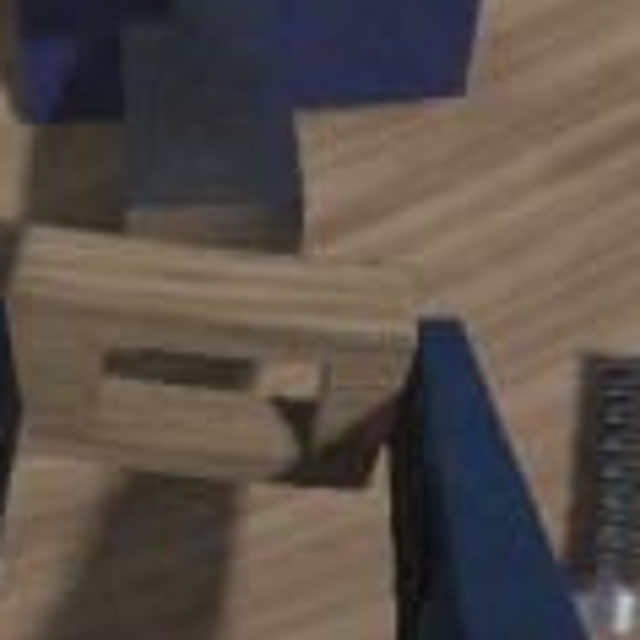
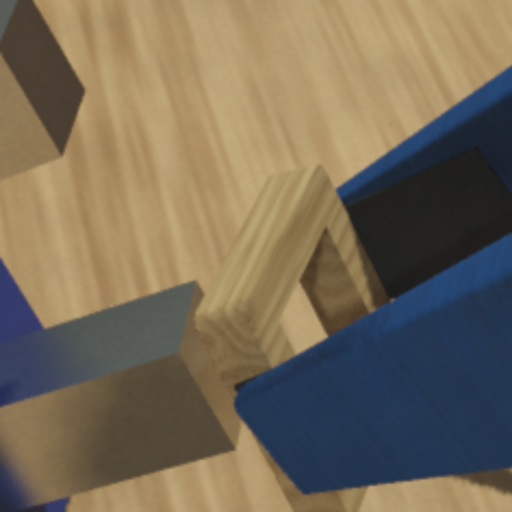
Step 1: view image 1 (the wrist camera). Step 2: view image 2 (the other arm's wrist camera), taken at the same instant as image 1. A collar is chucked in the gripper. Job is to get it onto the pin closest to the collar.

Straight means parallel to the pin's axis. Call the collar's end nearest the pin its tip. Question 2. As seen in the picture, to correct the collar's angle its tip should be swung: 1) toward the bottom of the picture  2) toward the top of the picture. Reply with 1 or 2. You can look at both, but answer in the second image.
1
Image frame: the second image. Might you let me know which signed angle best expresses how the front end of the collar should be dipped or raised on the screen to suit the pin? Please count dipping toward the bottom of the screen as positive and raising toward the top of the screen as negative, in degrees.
+6°
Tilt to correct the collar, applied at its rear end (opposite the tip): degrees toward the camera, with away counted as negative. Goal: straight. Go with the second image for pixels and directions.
-8°
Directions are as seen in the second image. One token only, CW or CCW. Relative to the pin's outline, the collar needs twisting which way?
CCW
